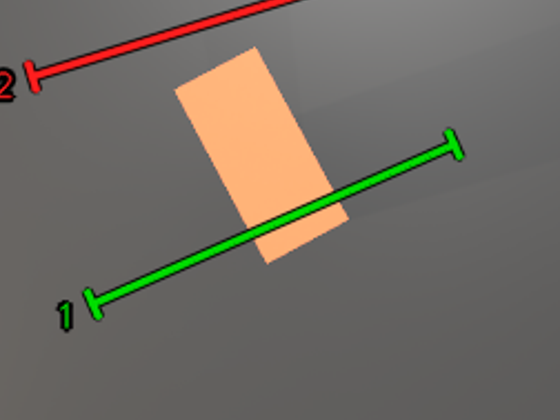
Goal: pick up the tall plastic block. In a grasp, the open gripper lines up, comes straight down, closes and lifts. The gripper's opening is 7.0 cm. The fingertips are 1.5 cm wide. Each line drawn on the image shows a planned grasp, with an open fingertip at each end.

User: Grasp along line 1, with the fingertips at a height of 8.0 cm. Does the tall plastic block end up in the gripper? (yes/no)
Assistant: yes
